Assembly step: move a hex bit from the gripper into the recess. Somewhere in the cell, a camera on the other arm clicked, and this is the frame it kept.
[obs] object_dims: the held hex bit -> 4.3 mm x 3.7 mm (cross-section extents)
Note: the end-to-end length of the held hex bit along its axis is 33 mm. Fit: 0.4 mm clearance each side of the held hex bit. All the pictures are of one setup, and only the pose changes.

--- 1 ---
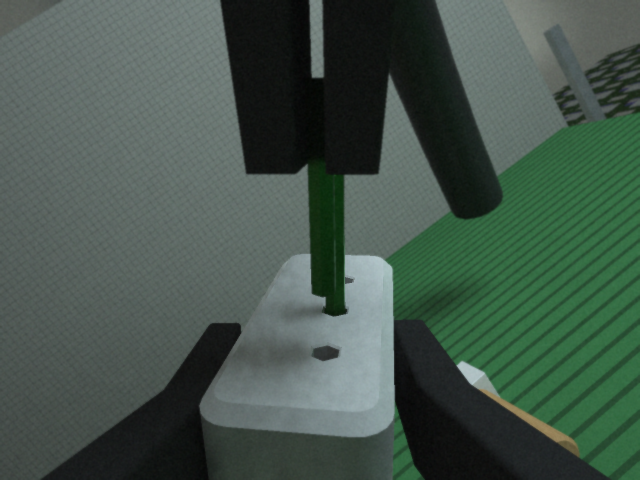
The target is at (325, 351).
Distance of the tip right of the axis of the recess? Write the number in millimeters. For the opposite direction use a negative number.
0.0
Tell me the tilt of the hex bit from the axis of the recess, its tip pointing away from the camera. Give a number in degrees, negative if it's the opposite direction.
0
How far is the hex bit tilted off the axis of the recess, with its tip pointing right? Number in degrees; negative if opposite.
0
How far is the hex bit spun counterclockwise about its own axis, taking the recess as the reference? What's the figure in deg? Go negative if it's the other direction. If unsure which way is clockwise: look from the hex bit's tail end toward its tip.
0
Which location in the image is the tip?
(324, 292)

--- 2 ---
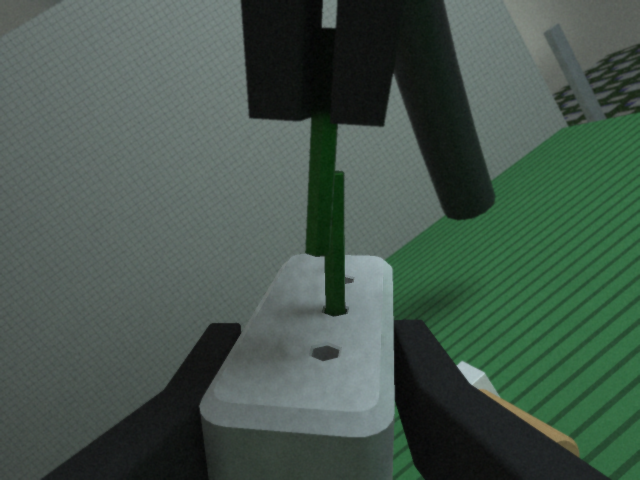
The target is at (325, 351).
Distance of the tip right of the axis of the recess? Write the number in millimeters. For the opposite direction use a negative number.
-0.9
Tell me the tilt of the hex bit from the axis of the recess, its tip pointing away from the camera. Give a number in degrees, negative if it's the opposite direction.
0
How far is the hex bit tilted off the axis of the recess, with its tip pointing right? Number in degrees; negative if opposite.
-4
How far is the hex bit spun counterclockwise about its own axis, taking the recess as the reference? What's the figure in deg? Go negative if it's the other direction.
0
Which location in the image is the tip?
(317, 253)

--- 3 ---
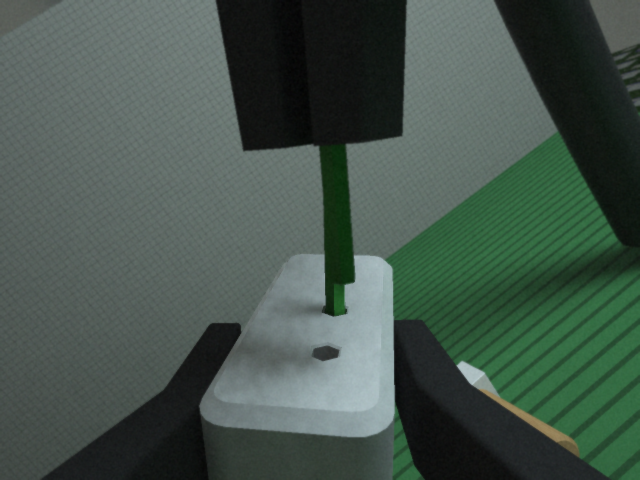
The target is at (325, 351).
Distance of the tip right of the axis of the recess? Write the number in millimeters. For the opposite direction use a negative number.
3.0
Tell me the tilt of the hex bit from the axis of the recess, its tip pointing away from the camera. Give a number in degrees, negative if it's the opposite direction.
-5
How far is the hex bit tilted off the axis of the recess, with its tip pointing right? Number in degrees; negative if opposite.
4
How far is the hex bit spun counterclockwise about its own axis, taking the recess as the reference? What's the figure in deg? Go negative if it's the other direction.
1
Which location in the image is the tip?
(343, 281)

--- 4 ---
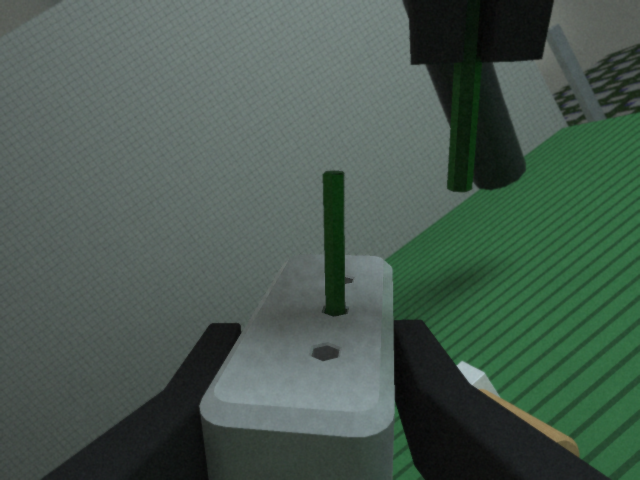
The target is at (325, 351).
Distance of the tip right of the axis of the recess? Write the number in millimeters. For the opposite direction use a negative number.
22.0
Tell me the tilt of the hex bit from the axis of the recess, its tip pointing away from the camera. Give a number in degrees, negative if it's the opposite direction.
1
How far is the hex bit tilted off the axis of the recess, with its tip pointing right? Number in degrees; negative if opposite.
0
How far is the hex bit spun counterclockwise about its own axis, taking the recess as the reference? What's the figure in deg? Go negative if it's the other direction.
24
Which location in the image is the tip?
(459, 190)

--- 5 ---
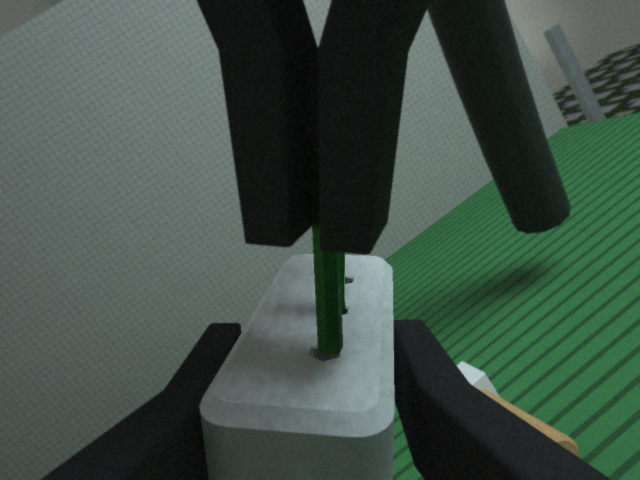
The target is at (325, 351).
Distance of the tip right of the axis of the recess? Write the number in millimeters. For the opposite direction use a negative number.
0.9
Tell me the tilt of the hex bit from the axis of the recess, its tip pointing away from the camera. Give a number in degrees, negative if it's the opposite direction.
-1
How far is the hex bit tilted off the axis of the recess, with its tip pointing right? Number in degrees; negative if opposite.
1
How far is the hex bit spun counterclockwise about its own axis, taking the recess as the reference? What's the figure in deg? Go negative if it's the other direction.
-8
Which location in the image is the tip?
(330, 349)

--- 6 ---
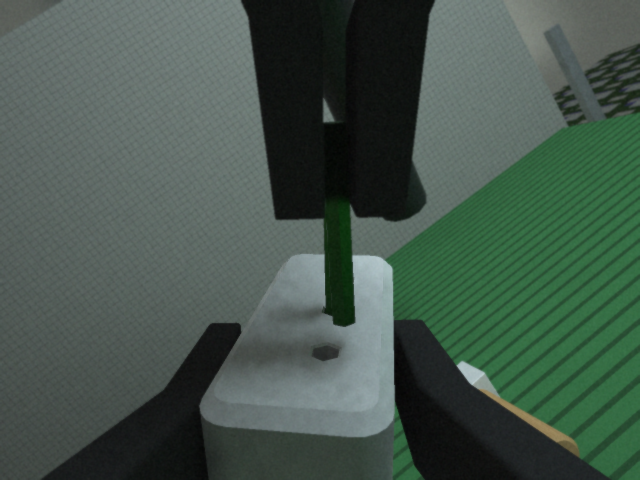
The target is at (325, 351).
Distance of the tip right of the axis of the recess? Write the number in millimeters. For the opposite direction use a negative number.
3.2
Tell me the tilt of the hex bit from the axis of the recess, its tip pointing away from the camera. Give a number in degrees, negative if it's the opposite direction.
1
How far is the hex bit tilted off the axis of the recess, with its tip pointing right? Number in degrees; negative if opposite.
2
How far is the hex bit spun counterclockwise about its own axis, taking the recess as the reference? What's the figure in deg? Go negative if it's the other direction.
10
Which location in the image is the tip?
(343, 321)

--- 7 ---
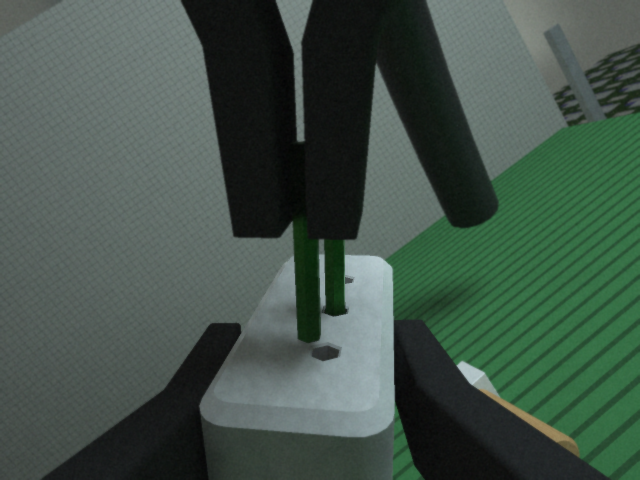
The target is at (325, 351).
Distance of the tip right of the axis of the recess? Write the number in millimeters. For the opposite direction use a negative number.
-2.6
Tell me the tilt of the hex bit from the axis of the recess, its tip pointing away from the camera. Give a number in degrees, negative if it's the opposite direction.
0
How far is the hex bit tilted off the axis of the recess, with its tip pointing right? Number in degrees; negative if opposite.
0
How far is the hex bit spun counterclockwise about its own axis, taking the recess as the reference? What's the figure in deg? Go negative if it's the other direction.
0
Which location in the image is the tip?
(309, 337)

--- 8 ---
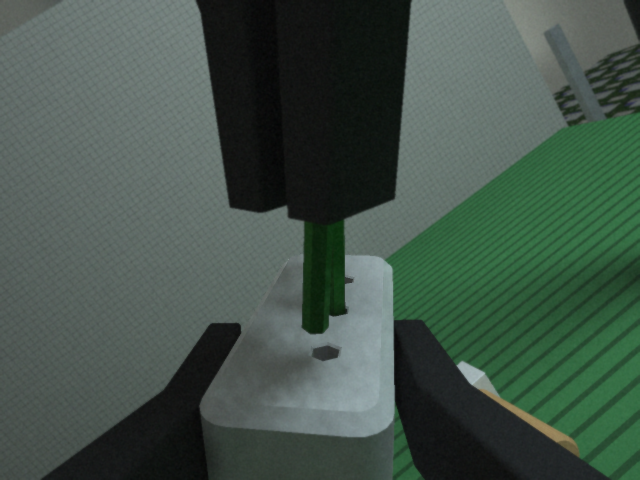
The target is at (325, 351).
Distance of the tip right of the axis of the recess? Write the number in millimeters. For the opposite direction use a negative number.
-1.6
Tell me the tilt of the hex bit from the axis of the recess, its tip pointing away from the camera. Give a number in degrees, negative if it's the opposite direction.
1
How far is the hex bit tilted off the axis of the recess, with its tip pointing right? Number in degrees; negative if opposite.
-3
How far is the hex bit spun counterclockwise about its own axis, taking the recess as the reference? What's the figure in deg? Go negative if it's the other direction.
-16
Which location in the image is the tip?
(315, 329)
